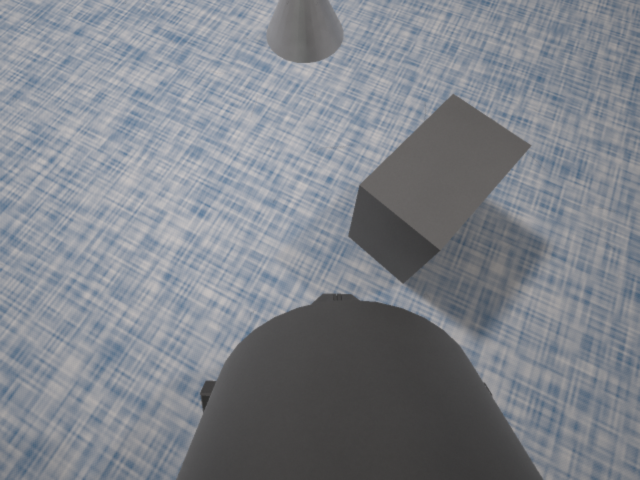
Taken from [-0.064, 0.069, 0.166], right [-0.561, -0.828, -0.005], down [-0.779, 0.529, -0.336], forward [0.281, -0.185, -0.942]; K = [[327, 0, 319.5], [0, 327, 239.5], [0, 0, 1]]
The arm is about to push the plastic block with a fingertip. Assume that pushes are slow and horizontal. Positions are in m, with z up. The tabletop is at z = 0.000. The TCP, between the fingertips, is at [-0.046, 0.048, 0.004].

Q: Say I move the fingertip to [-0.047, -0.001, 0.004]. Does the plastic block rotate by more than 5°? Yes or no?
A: Yes
